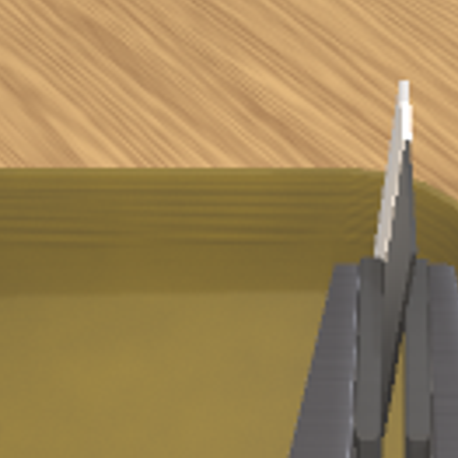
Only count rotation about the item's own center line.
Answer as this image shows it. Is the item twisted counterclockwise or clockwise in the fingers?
clockwise
